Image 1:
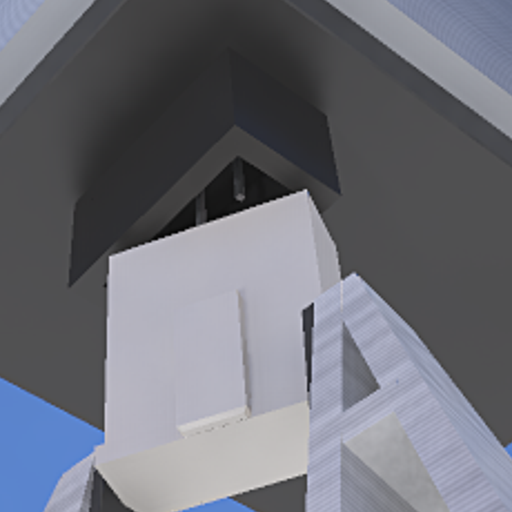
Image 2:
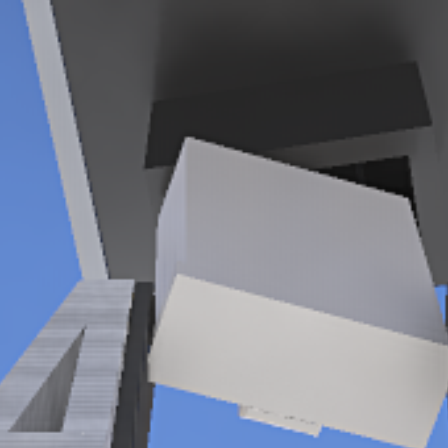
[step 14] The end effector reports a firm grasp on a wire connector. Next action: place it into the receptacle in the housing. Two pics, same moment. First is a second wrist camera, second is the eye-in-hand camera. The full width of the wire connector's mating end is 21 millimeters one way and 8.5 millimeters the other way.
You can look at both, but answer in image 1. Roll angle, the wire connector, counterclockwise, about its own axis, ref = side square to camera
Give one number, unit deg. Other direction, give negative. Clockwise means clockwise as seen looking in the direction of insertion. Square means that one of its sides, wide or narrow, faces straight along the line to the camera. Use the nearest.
20
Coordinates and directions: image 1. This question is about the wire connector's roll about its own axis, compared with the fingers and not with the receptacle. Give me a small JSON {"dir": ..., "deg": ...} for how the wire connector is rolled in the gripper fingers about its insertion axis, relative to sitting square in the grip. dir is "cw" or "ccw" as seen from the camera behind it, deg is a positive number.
{"dir": "cw", "deg": 18}
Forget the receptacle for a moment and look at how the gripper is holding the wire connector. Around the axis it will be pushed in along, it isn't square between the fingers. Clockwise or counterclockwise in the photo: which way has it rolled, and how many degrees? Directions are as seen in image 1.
clockwise, 18 degrees
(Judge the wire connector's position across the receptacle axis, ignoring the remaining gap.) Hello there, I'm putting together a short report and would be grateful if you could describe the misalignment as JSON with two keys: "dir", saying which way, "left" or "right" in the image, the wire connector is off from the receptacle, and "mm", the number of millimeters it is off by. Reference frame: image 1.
{"dir": "right", "mm": 2}
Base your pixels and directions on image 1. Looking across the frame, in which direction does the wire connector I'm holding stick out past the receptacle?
To the right.
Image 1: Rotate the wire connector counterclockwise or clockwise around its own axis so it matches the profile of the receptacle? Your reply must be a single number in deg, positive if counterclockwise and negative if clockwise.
27
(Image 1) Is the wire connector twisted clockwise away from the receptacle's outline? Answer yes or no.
Yes
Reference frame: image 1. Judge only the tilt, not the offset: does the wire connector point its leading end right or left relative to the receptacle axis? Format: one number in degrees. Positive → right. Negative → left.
0
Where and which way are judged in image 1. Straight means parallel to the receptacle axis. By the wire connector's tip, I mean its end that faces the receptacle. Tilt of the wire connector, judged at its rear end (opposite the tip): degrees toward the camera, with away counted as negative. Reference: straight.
-3°
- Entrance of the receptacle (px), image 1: (202, 243)
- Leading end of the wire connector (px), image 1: (222, 249)
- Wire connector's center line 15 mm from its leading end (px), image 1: (230, 364)
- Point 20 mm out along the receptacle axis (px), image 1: (208, 390)
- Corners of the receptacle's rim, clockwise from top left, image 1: (102, 286), (237, 155), (305, 199), (169, 324)
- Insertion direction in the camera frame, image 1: [-0.05, -0.57, 0.82]
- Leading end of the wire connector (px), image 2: (283, 207)
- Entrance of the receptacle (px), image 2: (299, 215)
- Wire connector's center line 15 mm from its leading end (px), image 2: (293, 292)
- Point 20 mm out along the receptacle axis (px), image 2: (308, 343)
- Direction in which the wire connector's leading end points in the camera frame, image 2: [-0.07, -0.24, 0.97]
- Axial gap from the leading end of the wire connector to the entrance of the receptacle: 1 mm
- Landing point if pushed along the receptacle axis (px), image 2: (283, 202)
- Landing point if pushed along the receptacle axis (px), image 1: (222, 243)
